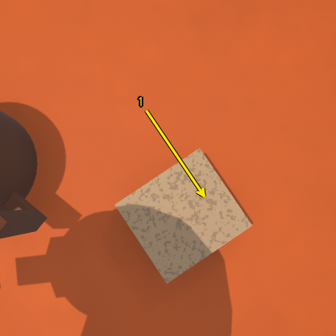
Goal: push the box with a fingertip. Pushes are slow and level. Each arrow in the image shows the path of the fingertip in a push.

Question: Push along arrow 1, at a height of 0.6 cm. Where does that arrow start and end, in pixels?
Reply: From [146, 111] to [203, 195]

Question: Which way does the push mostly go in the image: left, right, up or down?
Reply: down

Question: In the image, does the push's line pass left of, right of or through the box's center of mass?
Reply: Right of it

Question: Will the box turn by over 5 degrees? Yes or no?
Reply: Yes
